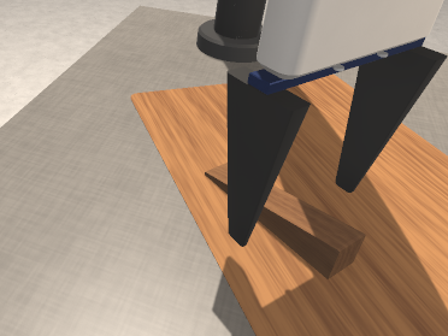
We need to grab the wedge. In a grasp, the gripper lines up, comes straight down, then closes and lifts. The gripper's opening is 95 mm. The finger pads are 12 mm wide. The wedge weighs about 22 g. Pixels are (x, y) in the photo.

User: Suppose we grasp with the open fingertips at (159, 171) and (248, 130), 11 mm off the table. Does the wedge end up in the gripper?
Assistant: No
